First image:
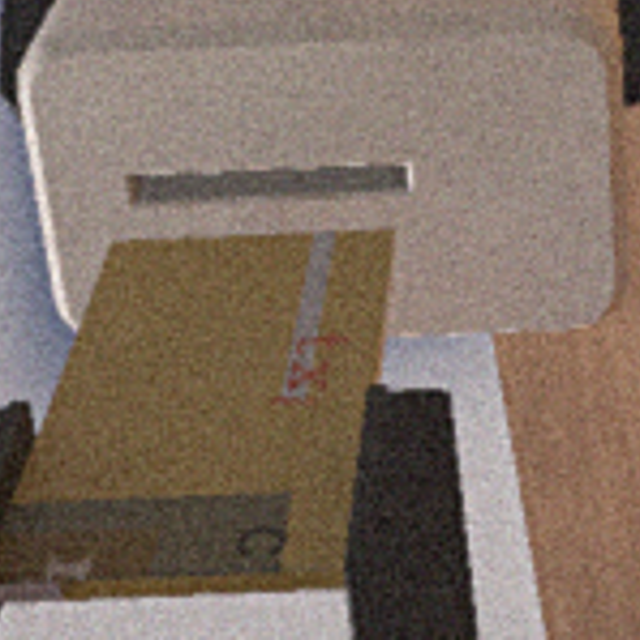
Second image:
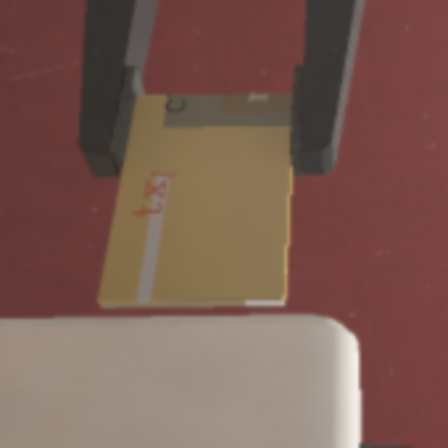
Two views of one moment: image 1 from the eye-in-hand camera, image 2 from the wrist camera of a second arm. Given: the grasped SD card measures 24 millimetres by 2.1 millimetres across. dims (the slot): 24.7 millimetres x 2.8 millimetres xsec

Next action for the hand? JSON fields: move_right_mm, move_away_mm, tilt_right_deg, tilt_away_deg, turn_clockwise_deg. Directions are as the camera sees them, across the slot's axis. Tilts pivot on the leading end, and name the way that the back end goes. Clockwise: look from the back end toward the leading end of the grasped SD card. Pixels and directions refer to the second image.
{"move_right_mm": 0.0, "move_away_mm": 0.0, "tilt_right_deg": 0, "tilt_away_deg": 0, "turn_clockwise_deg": 0}
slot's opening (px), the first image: x=269, y=185
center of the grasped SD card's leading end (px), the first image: x=255, y=243
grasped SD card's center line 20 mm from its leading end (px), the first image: x=206, y=435
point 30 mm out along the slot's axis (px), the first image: x=198, y=465
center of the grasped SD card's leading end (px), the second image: x=191, y=303
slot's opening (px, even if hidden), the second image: x=184, y=363
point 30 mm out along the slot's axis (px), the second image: x=210, y=151
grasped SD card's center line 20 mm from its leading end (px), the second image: x=208, y=166
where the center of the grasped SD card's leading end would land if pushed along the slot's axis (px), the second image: x=184, y=363
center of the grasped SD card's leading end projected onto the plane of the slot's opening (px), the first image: x=269, y=185
